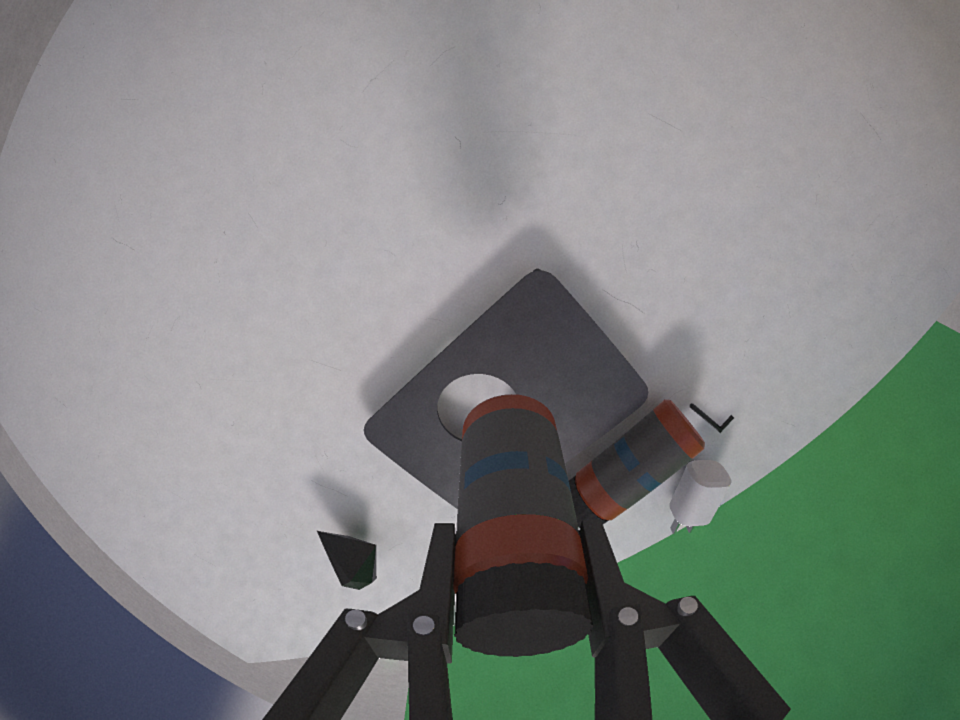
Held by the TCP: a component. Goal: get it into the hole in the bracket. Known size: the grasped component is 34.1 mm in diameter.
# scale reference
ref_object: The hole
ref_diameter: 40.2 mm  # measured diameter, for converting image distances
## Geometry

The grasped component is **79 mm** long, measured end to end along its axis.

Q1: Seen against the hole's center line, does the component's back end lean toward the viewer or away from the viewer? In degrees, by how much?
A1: Away, 5°
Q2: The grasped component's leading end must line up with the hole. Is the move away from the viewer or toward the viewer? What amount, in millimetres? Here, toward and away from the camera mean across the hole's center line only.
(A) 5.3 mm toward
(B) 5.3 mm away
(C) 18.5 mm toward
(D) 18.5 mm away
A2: D
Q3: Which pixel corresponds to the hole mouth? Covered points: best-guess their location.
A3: x=478, y=411
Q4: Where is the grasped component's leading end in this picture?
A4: x=509, y=429
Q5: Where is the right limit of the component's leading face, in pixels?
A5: x=549, y=427
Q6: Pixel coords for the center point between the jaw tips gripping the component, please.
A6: x=517, y=539
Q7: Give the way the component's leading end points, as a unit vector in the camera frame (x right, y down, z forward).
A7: [0.00, -0.48, 0.88]
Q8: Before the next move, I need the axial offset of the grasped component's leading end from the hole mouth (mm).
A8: 42.8 mm
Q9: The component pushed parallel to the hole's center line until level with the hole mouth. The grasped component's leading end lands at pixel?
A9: x=505, y=376
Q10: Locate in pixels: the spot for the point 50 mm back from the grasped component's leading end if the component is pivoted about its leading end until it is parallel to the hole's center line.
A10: x=516, y=531
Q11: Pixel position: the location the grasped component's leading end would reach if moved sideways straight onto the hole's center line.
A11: x=476, y=468
